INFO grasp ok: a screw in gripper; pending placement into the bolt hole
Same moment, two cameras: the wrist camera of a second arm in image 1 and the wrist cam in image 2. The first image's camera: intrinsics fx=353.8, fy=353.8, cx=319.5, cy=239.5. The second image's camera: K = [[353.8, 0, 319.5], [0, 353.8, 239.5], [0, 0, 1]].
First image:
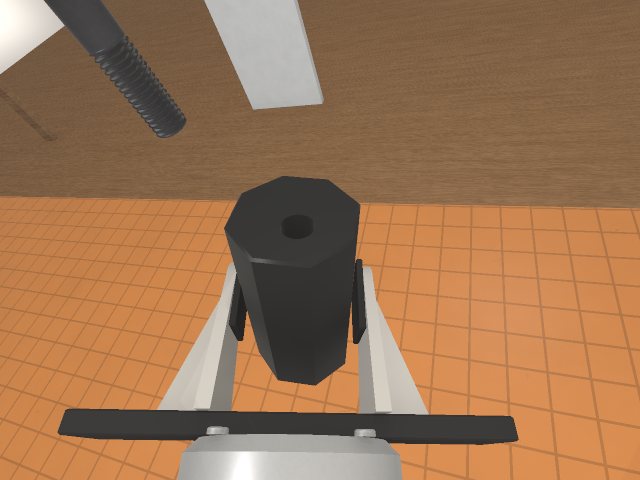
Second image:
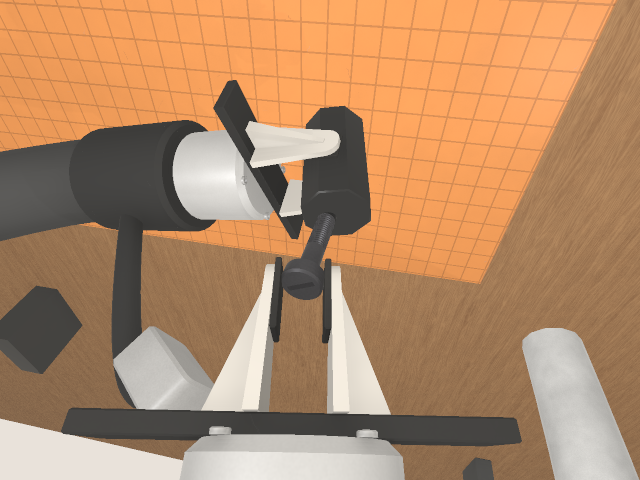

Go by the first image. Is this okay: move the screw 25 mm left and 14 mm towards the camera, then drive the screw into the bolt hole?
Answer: Not yet. That move goes the wrong way. Tilt the screw's back end 18° right and 4° away from the camera, pivoting on its tip. Move the screw 25 mm right and 14 mm towards the camera. Then slide it straight in.
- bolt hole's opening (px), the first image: (297, 226)
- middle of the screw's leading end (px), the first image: (172, 127)
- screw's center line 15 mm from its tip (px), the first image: (125, 66)
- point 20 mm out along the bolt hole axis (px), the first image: (292, 163)
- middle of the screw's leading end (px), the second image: (326, 220)
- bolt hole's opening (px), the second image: (328, 218)
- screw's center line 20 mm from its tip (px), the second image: (314, 249)
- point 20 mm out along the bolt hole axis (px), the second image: (328, 248)
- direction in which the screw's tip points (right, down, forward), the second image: [0.24, -0.61, 0.75]
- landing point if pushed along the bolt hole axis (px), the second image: (326, 178)
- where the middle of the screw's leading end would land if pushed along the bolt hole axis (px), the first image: (200, 211)

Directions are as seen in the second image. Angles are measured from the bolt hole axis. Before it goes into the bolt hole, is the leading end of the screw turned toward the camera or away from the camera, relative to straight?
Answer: away

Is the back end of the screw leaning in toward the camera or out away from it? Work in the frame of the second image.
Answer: toward
